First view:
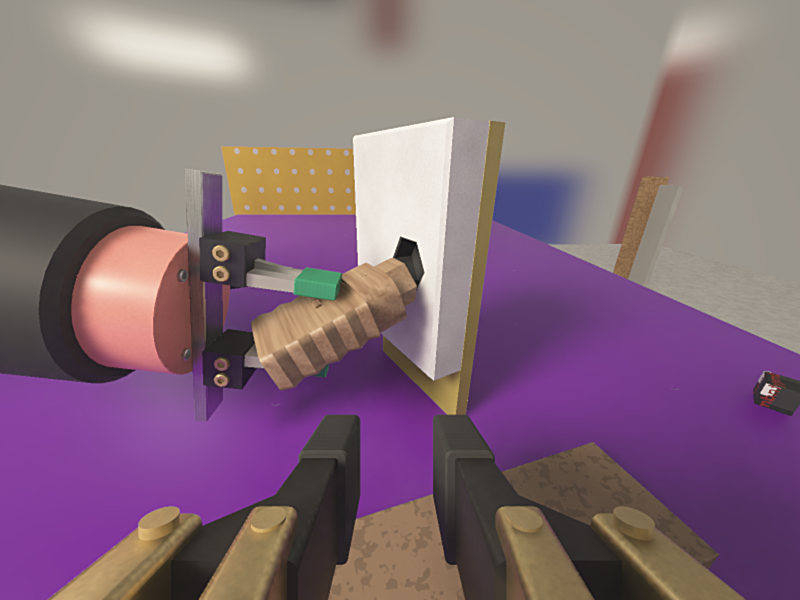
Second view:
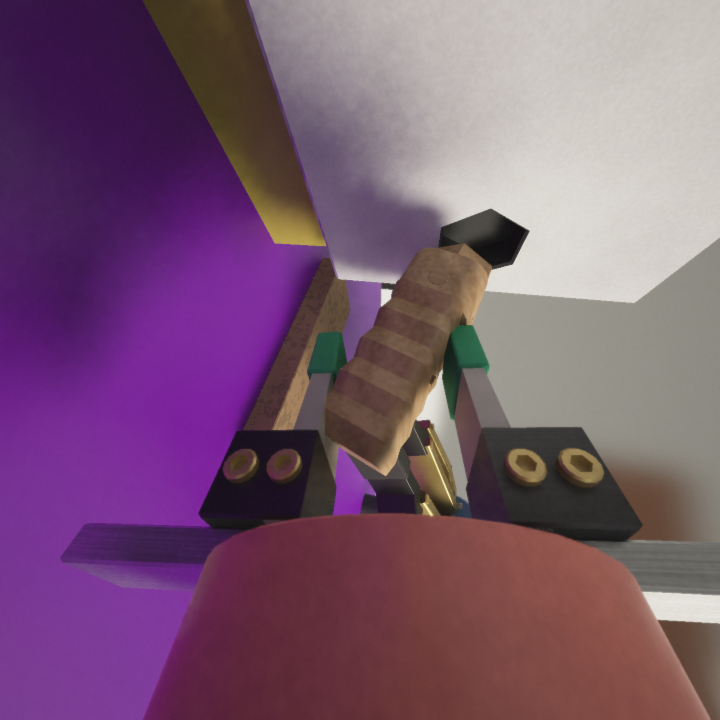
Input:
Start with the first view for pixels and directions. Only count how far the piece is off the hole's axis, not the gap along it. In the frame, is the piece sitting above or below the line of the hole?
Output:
Below
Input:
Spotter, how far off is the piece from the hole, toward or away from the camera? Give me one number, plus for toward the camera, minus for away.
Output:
+3.3 mm
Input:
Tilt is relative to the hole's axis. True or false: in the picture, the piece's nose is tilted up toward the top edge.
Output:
True
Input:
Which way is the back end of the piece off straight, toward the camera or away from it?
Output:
Away from the camera, by 9°.
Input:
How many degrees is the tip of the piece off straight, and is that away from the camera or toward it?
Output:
9°, toward the camera
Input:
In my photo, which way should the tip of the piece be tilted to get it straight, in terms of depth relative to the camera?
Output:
Away from the camera
